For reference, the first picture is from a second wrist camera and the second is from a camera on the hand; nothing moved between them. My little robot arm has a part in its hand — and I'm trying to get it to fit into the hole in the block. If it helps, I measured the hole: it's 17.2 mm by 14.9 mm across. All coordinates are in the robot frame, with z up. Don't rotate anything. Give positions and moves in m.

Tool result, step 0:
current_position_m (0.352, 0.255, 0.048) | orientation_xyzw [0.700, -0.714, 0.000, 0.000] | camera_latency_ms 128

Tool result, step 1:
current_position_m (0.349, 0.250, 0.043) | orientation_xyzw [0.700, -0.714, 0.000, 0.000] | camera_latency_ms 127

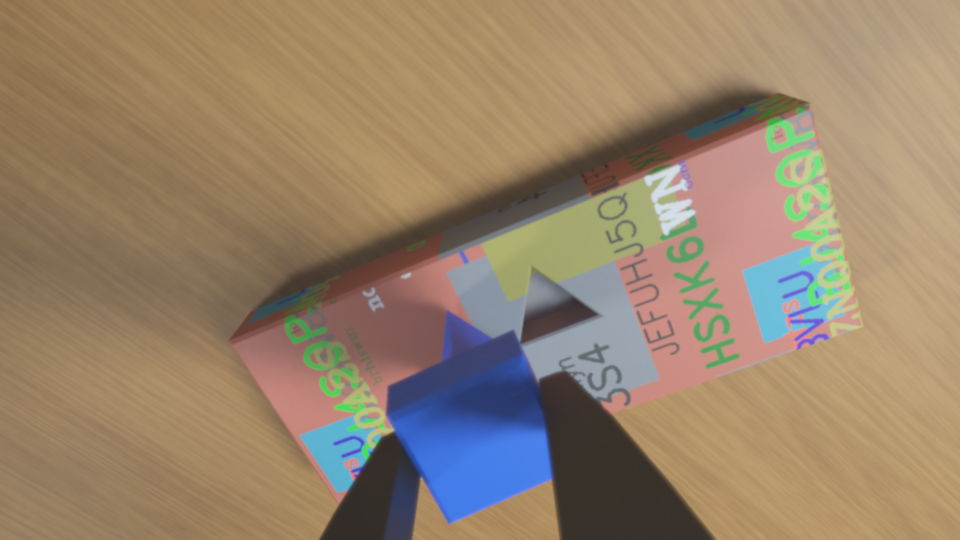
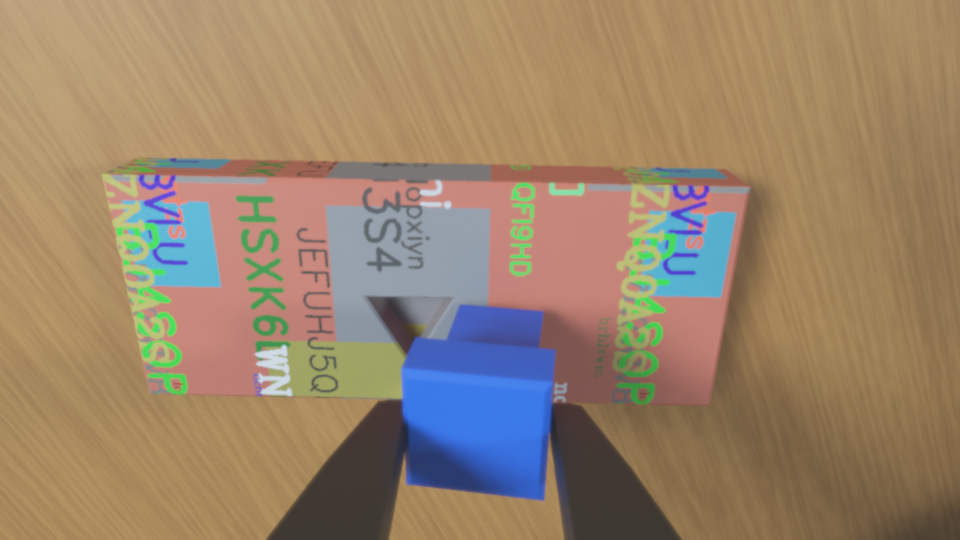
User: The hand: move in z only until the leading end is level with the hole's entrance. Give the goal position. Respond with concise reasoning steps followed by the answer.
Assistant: Now at (0.349, 0.250, 0.043)
Move by (0.000, 0.000, -0.003)
x: 0.349 + 0.000 = 0.349
y: 0.250 + 0.000 = 0.250
z: 0.043 - 0.003 = 0.040
=> (0.349, 0.250, 0.040)
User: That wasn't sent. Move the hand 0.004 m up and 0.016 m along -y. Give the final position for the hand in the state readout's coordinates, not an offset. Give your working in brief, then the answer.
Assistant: Now at (0.349, 0.250, 0.043)
Move by (0.000, -0.016, 0.004)
x: 0.349 + 0.000 = 0.349
y: 0.250 - 0.016 = 0.234
z: 0.043 + 0.004 = 0.047
=> (0.349, 0.234, 0.047)
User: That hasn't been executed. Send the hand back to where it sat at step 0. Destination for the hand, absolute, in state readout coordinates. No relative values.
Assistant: (0.352, 0.255, 0.048)
